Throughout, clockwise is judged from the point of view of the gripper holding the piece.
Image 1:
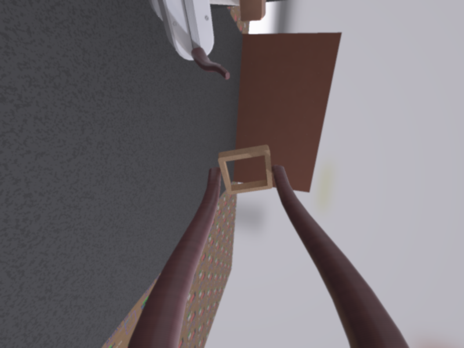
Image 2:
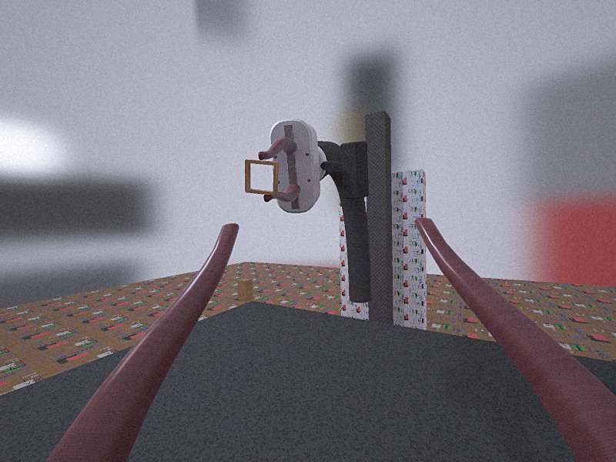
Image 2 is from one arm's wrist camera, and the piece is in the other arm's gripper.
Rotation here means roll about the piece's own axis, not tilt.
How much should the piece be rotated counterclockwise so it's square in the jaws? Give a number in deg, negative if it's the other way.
-9
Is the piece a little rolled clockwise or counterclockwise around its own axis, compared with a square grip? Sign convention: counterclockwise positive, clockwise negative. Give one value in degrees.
+9
